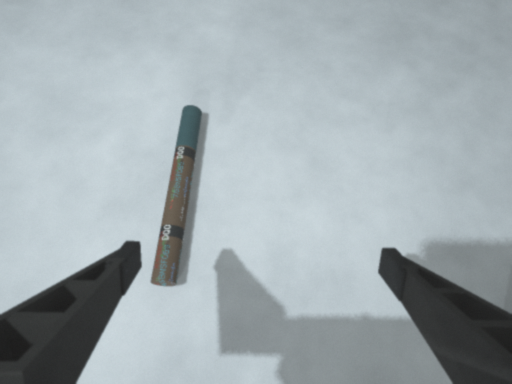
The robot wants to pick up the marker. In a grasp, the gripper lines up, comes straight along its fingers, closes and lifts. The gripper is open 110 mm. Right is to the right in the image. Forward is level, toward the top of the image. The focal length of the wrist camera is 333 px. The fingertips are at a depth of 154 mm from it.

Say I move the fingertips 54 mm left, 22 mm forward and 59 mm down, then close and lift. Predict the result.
It's held firmly, and lifts cleanly.

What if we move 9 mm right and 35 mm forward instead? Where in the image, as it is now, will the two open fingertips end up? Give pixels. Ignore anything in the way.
(170, 188) and (383, 195)

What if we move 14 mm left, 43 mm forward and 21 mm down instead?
(138, 191) and (329, 197)

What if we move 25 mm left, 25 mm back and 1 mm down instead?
(71, 312) and (331, 316)

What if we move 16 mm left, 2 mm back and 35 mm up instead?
(71, 229) and (373, 237)

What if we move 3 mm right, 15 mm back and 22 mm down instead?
(154, 298) and (374, 303)
